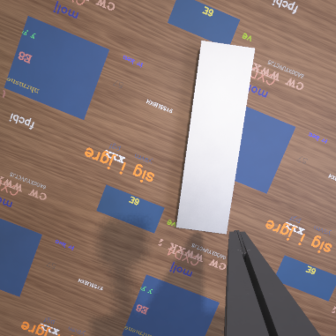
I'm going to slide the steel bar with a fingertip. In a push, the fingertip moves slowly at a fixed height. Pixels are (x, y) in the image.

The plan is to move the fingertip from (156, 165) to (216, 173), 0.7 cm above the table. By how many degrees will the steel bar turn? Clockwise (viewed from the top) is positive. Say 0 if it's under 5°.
-22
